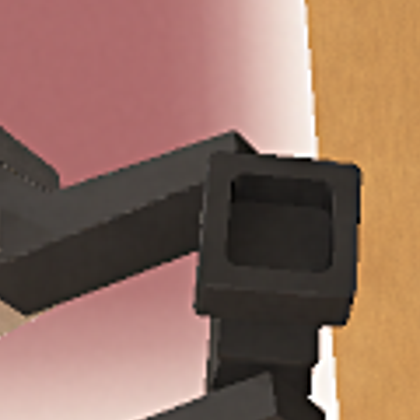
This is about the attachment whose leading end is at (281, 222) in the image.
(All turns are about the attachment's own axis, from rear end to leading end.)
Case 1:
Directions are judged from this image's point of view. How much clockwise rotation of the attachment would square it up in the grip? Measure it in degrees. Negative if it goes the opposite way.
-11.2
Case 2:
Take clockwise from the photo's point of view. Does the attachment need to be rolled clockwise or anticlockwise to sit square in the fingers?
anticlockwise
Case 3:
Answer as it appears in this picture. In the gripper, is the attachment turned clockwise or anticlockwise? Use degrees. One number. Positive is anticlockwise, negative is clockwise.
-11.2
